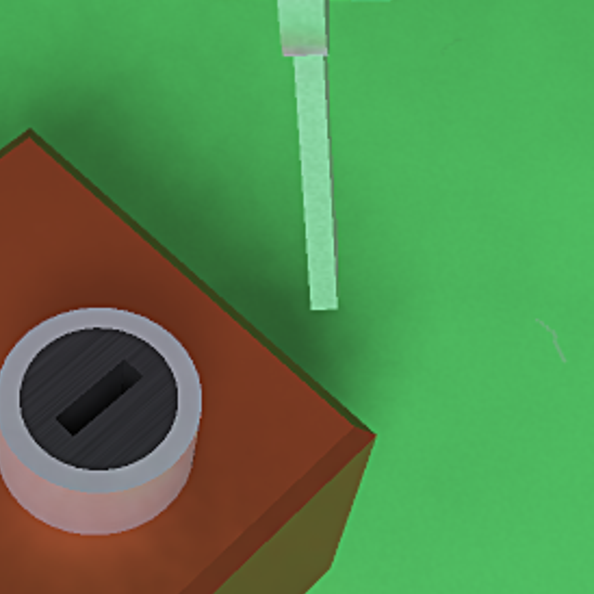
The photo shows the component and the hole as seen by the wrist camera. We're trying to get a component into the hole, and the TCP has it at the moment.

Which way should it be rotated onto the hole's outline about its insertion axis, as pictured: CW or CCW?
CW
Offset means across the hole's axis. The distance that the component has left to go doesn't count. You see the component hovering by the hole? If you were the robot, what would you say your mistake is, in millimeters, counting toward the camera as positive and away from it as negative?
-8.2 mm
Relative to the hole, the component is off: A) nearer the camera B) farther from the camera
B
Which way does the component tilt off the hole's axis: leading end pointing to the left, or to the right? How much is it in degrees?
right, 11°
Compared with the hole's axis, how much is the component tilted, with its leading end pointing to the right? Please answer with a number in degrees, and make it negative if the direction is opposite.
11
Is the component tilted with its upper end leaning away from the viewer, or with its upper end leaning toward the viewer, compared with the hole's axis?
away
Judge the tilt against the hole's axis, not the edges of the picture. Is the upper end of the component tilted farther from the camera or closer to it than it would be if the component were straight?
farther
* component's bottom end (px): (326, 295)
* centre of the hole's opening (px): (99, 397)
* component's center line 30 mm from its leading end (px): (310, 40)
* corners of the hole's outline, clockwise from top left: (54, 418), (124, 359), (143, 376), (73, 436)
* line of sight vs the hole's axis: 27°
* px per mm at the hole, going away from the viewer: 9.8
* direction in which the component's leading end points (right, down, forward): [0.05, 0.73, 0.68]
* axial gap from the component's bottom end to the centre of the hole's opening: 10.9 mm
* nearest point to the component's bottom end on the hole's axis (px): (103, 340)
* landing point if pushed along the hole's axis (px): (310, 353)
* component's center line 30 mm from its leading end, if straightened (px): (377, 99)
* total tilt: 15°
